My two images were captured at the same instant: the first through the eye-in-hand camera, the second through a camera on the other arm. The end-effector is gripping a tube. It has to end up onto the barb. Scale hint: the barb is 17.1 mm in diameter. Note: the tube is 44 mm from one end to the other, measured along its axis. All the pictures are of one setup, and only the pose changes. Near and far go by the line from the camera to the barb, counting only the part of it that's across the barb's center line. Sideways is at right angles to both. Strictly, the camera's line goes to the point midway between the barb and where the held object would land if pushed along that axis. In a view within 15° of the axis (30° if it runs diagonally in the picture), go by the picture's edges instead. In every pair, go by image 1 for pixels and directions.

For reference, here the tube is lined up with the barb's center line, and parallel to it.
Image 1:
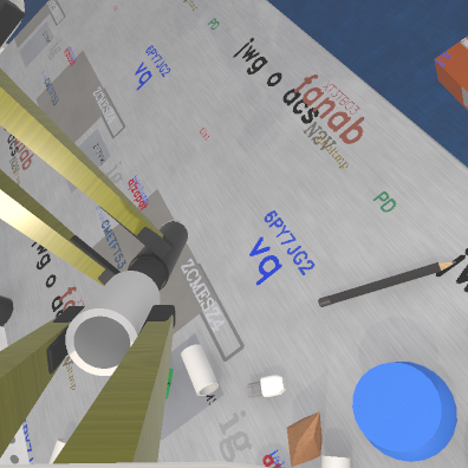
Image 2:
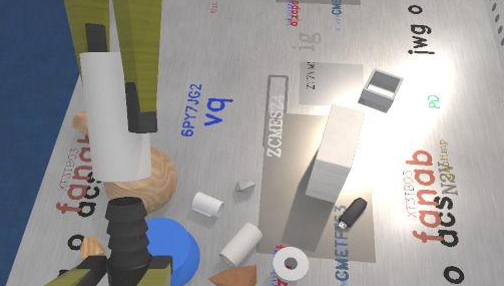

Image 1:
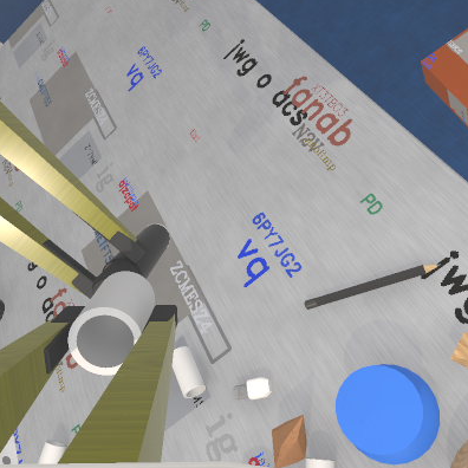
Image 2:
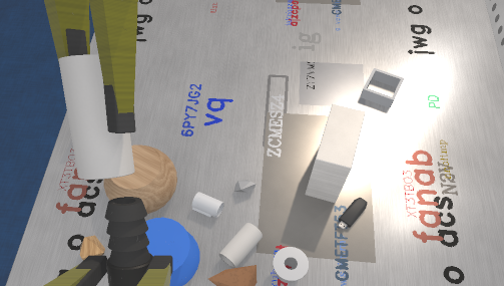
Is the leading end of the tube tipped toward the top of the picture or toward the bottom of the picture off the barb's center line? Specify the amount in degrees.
Down, 1°
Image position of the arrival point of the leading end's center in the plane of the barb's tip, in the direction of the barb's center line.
(131, 290)
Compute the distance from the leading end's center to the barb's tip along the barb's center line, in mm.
10 mm

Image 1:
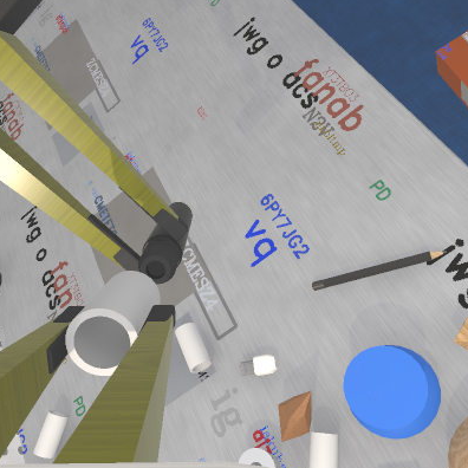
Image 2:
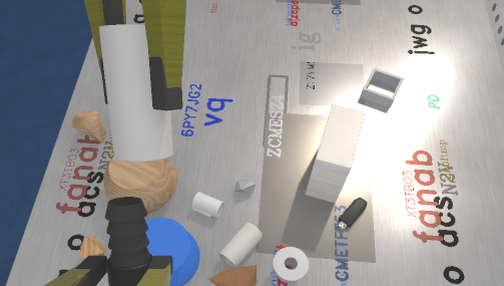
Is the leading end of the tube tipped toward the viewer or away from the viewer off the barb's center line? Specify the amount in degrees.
Away, 2°
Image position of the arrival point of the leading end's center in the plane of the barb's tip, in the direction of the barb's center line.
(139, 282)
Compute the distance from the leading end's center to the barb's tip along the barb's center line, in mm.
19 mm

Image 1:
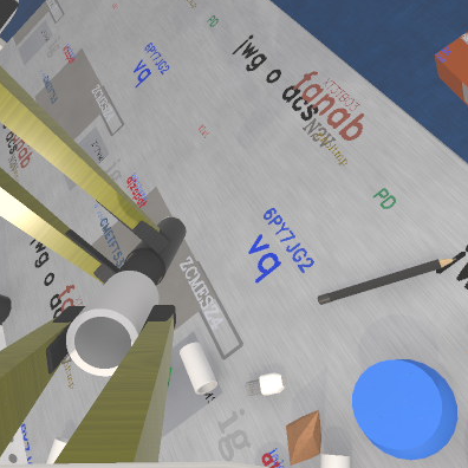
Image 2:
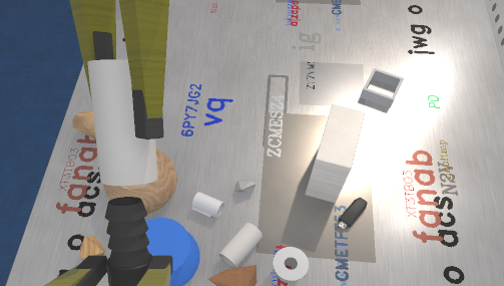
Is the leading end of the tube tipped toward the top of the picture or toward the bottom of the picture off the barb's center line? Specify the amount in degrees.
0°
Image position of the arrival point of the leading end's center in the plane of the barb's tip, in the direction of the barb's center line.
(134, 291)
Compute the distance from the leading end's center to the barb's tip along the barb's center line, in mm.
8 mm

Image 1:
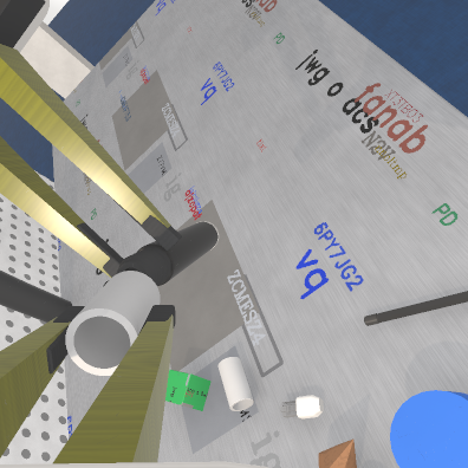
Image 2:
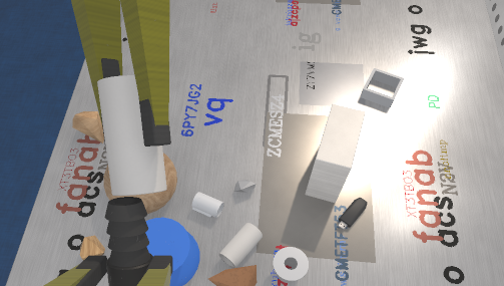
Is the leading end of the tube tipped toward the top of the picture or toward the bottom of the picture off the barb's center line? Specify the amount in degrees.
Up, 3°
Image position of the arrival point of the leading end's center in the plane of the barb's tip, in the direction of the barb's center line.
(134, 296)
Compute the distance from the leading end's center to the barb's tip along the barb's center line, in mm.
2 mm

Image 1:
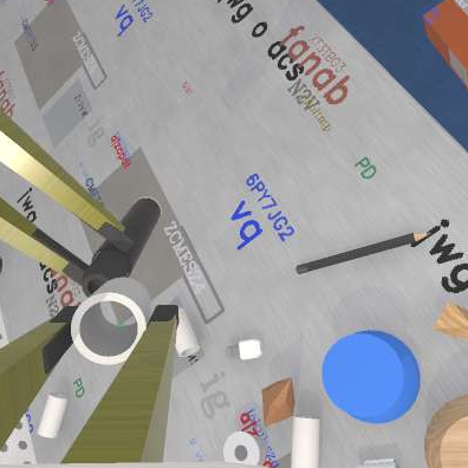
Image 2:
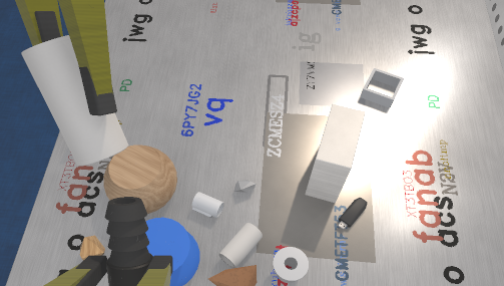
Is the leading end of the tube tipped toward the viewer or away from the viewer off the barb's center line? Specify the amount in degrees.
Away, 19°
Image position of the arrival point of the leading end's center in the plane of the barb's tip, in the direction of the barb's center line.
(131, 287)
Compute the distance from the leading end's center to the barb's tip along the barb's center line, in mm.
17 mm
